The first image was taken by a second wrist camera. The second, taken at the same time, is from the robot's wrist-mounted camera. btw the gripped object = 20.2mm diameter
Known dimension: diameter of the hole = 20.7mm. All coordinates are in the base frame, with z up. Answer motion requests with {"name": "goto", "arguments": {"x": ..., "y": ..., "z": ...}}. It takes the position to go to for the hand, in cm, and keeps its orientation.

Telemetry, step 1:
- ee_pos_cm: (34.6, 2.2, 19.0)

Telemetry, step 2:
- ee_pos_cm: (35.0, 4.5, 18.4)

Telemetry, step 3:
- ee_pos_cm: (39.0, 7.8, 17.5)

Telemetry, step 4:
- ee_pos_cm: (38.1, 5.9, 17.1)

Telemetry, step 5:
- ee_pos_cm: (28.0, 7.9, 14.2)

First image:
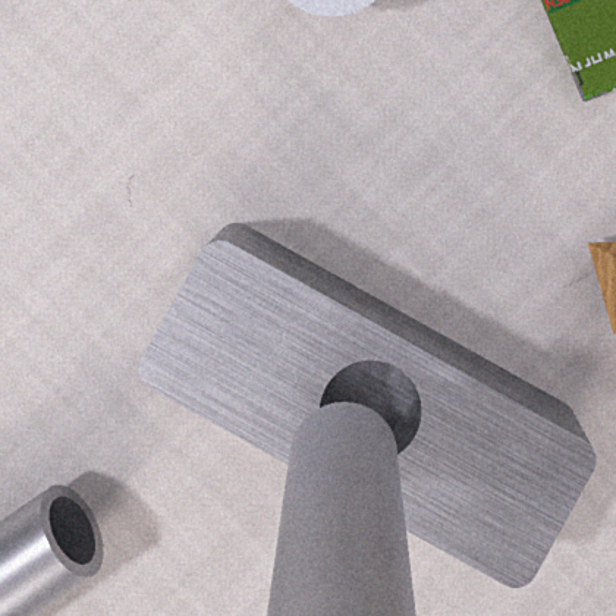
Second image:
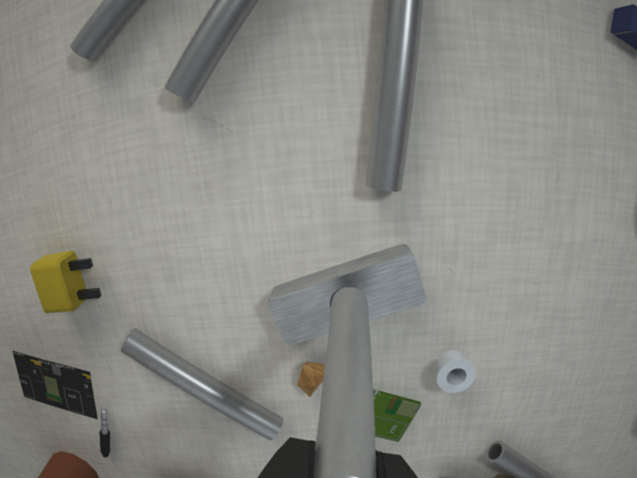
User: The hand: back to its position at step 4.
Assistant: {"name": "goto", "arguments": {"x": 38.1, "y": 5.9, "z": 17.1}}
